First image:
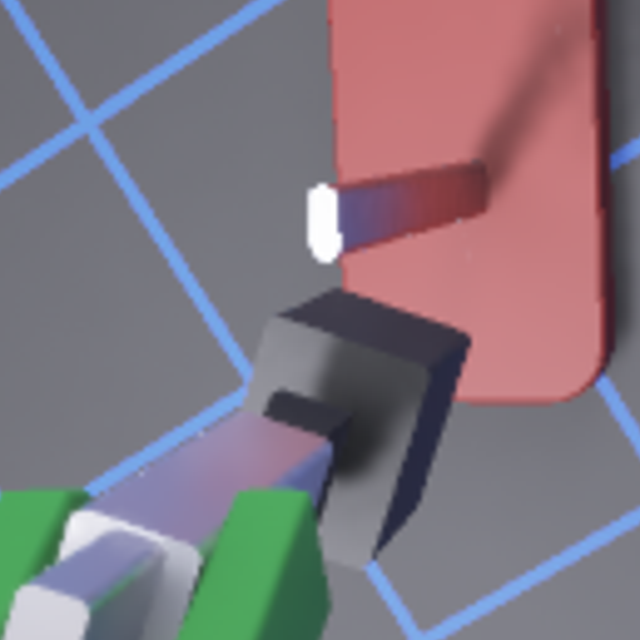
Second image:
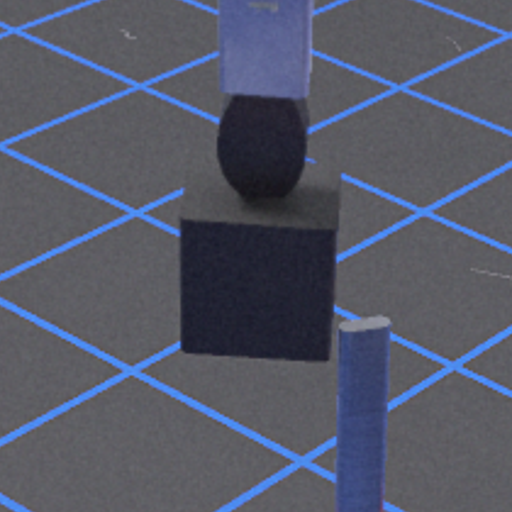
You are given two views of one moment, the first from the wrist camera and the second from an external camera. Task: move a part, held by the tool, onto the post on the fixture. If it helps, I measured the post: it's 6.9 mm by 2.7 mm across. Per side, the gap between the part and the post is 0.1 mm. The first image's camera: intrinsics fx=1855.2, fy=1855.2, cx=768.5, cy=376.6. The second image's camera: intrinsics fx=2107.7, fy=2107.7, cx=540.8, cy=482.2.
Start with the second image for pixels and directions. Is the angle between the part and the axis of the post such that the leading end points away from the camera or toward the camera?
Away

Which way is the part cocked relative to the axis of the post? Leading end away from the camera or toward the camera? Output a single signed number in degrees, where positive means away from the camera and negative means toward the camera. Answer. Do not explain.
+5.8

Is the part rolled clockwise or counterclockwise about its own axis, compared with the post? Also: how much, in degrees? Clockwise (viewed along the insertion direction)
Clockwise, 20.0°

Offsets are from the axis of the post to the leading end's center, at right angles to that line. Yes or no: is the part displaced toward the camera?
Yes

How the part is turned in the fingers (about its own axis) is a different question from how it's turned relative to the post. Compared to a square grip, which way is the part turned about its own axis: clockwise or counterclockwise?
Clockwise

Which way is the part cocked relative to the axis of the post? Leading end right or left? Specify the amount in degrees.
Left, 1.5°

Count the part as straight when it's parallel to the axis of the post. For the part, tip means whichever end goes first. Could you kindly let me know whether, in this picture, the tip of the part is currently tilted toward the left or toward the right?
The tip is tilted toward the left.
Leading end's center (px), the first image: x=373, y=400
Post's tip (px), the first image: x=324, y=223
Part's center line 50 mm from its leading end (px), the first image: x=198, y=541
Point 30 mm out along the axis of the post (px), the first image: x=186, y=255
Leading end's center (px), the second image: x=258, y=324
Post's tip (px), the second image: x=364, y=323
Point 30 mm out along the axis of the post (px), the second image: x=370, y=110
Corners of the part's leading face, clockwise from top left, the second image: x=190, y=286, x=335, y=296, x=329, y=364, x=179, y=354
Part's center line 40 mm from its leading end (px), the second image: x=265, y=34
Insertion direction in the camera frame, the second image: [-0.07, 0.81, 0.59]
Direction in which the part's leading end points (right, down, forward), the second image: [-0.11, 0.74, 0.66]
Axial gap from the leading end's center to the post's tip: 6.1 mm
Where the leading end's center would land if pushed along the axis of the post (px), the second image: x=259, y=367
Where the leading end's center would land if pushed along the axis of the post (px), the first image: x=395, y=389

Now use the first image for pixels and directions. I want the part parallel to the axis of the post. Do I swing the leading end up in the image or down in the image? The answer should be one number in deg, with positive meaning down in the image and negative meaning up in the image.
+2.3

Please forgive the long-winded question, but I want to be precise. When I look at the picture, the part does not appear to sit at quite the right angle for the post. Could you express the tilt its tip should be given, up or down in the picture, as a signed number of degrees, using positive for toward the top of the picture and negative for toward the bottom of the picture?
-2.3°
